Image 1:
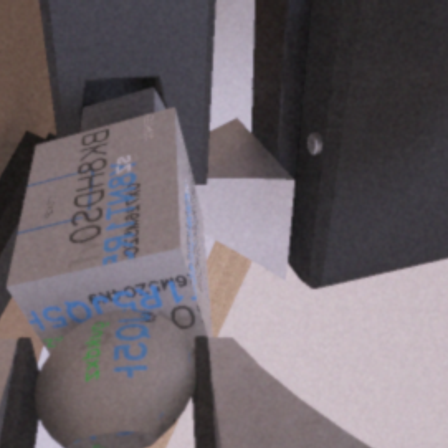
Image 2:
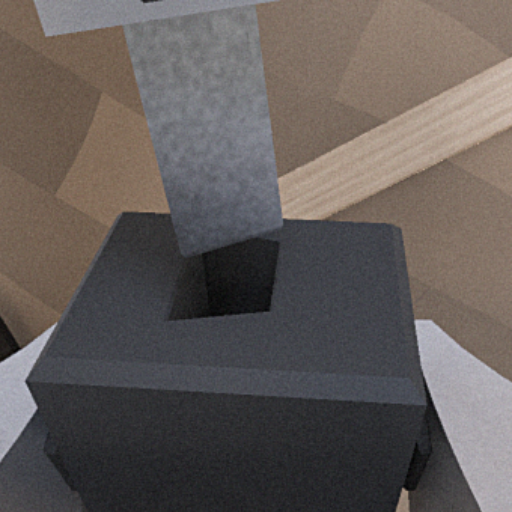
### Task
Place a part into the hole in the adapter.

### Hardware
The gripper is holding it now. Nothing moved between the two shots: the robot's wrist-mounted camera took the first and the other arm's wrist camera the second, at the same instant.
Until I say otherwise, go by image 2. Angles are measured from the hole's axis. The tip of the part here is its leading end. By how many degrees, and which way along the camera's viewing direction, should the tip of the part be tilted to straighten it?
8.5° away from the camera
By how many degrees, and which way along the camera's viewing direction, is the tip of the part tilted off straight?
8.5° toward the camera
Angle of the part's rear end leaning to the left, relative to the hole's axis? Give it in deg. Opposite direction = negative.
+6.3
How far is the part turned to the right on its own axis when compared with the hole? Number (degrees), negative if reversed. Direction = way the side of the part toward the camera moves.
+15.2
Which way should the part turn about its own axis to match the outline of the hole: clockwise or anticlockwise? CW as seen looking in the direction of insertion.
Clockwise
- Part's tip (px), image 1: (126, 122)
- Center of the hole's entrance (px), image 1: (123, 108)
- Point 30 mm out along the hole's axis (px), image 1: (138, 169)
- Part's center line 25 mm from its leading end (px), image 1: (123, 193)
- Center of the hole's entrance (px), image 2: (229, 269)
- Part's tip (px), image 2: (226, 215)
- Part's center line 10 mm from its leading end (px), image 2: (210, 128)
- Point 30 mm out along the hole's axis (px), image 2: (208, 1)
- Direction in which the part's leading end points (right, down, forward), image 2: [0.12, 0.79, 0.60]
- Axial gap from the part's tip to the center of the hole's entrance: 7.9 mm
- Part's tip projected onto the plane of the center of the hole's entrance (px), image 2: (230, 269)
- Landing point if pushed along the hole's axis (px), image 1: (123, 108)
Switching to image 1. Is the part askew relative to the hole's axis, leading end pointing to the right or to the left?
Right
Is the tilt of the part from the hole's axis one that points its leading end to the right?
Yes
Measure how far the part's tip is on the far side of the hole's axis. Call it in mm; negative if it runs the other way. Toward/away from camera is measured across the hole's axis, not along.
-0.2
